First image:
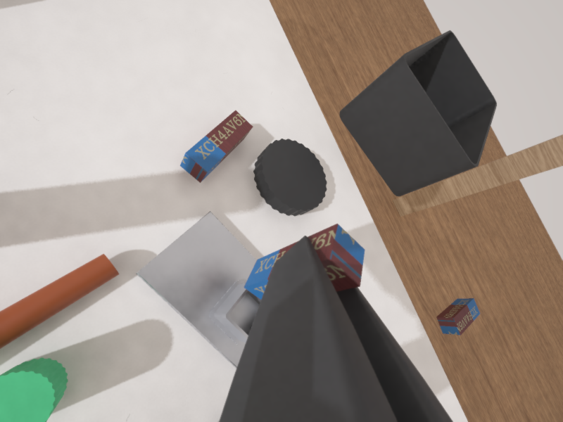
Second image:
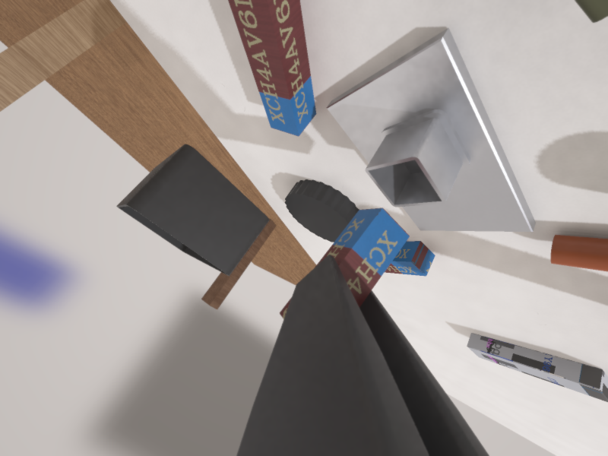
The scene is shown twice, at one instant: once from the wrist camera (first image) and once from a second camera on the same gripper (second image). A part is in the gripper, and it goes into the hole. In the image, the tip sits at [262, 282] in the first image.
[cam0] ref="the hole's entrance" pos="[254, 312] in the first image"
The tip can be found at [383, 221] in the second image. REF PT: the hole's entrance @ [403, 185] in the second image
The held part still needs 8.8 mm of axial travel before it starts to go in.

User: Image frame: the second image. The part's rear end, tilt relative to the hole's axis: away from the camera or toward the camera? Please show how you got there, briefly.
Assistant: If it were straight, the part would be seen about 61° from end-on
It's seen about 68° from end-on
Its rear end leans 68 - 61 = 7° away from the camera, so its tip points toward the camera
Answer: away

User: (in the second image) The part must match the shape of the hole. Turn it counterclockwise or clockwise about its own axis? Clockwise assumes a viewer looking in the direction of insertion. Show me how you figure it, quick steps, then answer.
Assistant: Across its tip, its midline runs from [370, 208] to [396, 234]
Matched to the hole, that would run from [372, 208] to [393, 234]
So it's rolled about 11° counterclockwise
Answer: clockwise

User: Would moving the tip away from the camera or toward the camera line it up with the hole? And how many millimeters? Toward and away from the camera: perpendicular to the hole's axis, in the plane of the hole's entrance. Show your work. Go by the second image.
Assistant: The second image: tip at [383, 221], hole at [403, 185]
The first image: tip at [262, 282], hole at [254, 312]
Let g be the gap along the axis, d the offset away from the second image's camera, and s the offset to the right in the second image
s ≈ -0.1 mm
In the second image it looks 15.4 mm out along the axis: 0.79 g + 0.61 d = 15.4
In the first image it looks -13.7 mm across the axis (down is positive): -0.99 d + 0.12 s = -13.7
Solving: g = 8.8 mm, d = 13.8 mm
Answer: toward, 13.8 mm

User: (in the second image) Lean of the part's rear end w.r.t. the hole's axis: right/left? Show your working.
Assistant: Tip at [383, 221]
20 mm back along its center line: [353, 262]
If it were straight, that would be at [360, 264]
The difference has a component of 7.6 px left
At about 2.8 px/mm, that's 7.6 / 2.8 = 2.7 mm
Its rear end leans asin(2.7 / 20) = 8° that way, so its tip points right
Answer: left
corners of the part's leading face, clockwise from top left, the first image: [256, 259], [279, 277], [268, 305], [243, 287]
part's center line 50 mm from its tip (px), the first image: [345, 254]
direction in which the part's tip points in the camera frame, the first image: [-0.62, 0.38, 0.68]
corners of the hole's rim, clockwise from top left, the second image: [367, 170], [414, 159], [442, 201], [394, 205]
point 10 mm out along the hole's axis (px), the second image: [391, 207]
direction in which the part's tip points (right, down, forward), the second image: [0.62, -0.76, 0.19]
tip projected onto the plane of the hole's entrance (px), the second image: [392, 204]
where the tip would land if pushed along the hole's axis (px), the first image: [254, 283]

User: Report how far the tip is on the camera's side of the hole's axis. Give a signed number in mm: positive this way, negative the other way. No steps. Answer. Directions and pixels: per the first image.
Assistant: -0.2

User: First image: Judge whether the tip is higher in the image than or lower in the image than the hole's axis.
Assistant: higher

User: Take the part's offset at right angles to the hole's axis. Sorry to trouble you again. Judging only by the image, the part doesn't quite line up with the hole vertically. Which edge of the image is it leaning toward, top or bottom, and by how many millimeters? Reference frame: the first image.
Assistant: Top, 13.8 mm
